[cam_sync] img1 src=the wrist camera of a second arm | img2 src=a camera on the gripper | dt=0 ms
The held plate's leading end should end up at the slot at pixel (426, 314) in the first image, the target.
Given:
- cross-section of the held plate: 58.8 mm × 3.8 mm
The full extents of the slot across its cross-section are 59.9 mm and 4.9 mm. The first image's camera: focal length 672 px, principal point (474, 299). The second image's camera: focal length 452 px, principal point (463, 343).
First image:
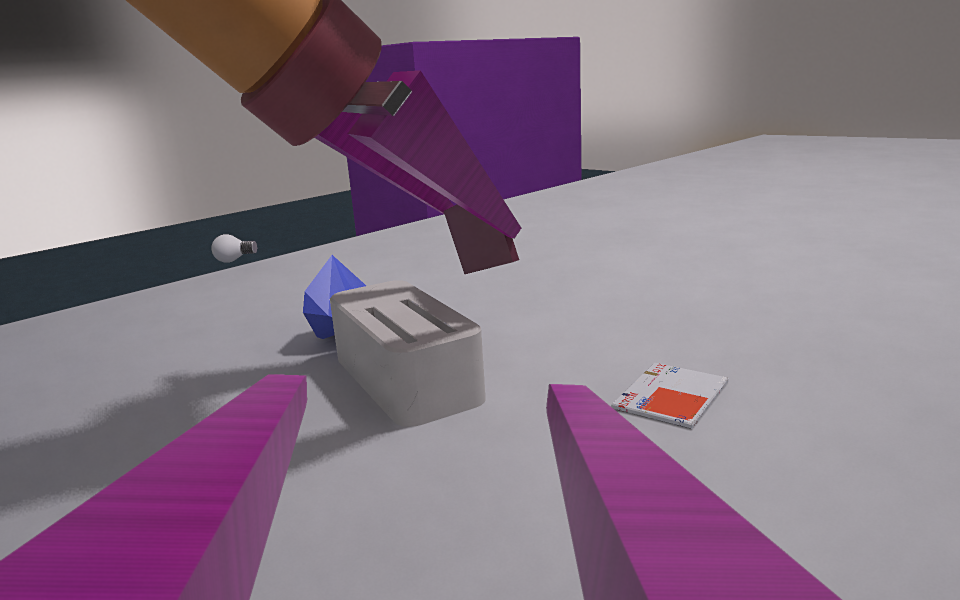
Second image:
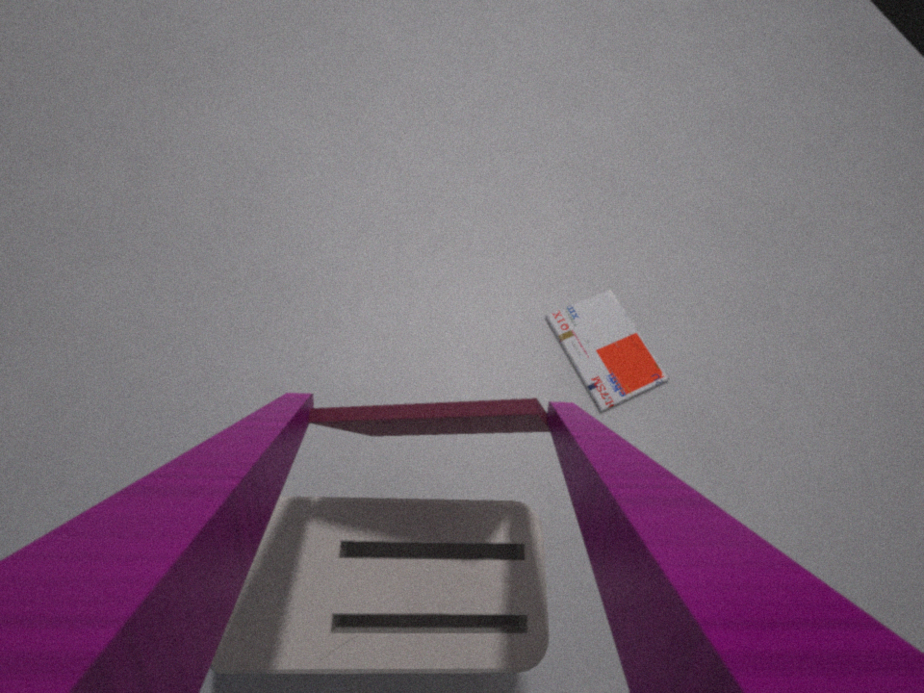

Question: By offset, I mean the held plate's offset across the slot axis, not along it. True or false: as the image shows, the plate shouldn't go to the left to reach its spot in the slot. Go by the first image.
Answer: False
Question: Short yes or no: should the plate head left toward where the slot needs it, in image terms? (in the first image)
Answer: Yes
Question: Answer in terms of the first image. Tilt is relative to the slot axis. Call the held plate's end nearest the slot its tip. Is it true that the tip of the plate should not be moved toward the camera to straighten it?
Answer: Yes
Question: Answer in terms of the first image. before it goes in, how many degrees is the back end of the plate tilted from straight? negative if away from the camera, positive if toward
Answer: -15°
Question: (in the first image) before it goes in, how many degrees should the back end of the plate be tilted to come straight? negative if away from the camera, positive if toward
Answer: +15°
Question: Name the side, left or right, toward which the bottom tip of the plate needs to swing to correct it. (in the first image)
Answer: left
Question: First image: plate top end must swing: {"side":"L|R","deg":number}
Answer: {"side":"R","deg":14}
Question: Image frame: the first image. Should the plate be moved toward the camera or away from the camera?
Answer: toward the camera
